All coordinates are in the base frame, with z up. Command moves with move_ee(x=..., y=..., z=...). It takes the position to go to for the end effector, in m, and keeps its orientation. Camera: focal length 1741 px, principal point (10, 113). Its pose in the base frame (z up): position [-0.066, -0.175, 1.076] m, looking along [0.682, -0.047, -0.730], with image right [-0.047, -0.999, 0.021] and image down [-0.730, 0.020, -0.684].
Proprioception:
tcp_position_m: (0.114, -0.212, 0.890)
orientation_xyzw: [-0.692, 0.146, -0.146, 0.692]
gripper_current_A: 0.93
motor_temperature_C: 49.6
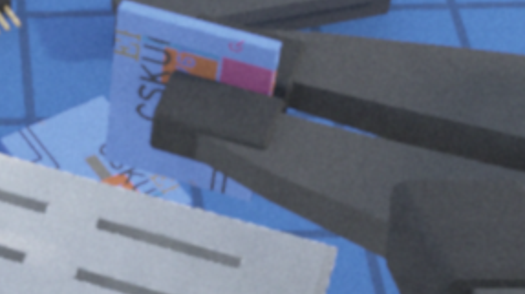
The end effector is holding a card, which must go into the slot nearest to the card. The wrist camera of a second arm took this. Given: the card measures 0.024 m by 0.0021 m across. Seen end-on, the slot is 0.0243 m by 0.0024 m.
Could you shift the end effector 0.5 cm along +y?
move_ee(x=0.114, y=-0.207, z=0.890)
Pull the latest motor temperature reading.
49.6 C
